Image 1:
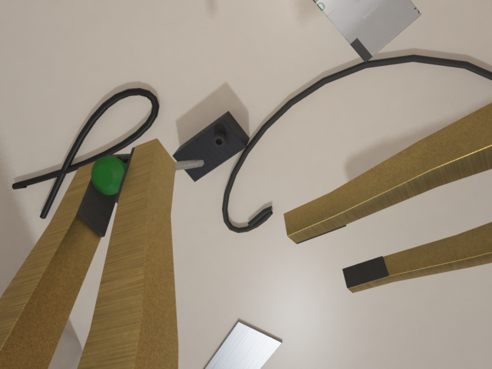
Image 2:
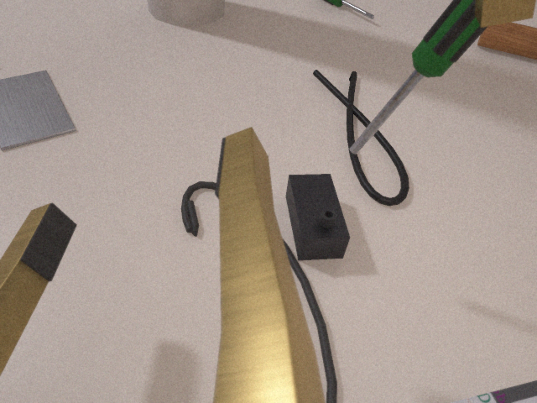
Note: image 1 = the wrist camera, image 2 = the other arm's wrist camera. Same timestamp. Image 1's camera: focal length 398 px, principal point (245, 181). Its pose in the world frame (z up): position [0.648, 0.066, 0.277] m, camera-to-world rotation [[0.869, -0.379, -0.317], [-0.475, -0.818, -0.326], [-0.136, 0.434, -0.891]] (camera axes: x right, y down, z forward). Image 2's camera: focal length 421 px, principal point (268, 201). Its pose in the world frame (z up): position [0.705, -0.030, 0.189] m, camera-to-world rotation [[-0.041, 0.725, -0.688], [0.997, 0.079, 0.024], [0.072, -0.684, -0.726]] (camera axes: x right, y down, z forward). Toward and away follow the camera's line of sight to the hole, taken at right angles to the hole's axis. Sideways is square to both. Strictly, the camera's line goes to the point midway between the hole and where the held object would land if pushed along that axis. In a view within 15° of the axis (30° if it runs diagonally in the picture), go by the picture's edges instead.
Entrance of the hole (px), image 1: (218, 141)
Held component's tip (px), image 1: (200, 162)
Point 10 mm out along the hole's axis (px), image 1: (216, 147)
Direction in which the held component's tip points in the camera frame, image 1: [0.26, -0.10, 0.96]
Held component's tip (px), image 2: (353, 151)
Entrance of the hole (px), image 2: (329, 214)
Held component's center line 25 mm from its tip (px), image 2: (387, 111)
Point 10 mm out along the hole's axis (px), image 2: (332, 201)
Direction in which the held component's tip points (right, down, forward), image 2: [-0.42, 0.58, 0.70]
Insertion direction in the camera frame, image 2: [-0.07, 0.68, 0.73]
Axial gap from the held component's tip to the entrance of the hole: 43.2 mm
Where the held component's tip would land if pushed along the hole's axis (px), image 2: (335, 214)
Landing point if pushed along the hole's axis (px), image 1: (215, 137)
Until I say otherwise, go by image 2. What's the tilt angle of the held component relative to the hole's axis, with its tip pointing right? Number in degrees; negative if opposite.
-21
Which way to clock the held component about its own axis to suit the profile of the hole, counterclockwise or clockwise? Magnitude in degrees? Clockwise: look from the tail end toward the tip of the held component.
Unclear from this view: somewhere between 8° counterclockwise and 46° counterclockwise. I'd look again from closer, or from another side.
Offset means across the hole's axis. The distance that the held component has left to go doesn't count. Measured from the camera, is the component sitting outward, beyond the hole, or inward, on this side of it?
Outward
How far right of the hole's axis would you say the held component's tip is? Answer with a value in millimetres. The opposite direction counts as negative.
3.2
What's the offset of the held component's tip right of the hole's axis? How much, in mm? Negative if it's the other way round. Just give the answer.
3.2
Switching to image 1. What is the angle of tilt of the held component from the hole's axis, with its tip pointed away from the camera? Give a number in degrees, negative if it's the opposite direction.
13
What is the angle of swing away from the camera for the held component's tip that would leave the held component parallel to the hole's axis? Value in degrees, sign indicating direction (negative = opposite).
-13
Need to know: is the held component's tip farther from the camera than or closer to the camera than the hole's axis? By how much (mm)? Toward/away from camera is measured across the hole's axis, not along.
1.4 mm closer
